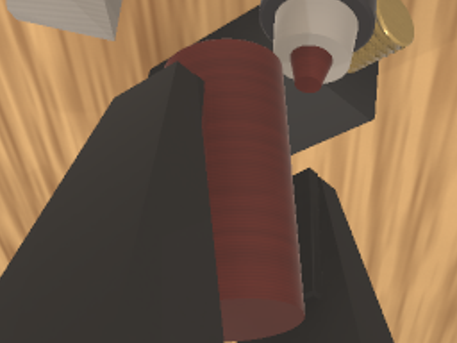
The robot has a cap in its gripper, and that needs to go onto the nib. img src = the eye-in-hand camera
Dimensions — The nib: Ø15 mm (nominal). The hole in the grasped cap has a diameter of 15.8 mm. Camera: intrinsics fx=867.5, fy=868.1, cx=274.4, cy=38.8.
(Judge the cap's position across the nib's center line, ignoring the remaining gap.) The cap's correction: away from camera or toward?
Away from the camera.
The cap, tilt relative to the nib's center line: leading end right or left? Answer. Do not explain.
Left
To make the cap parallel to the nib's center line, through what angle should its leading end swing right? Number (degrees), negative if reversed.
12
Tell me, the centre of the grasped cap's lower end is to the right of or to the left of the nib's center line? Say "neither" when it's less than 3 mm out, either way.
Left
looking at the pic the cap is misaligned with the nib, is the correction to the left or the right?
to the right
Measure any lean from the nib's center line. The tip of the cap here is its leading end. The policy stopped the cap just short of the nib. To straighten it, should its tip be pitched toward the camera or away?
Its tip should be pitched away from the camera.
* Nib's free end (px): [307, 84]
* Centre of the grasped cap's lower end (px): [223, 71]
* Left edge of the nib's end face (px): [294, 82]
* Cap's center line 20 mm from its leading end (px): [228, 183]
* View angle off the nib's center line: 52°
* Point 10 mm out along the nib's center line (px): [301, 133]
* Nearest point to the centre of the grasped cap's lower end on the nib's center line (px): [306, 96]
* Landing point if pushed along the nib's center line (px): [225, 60]
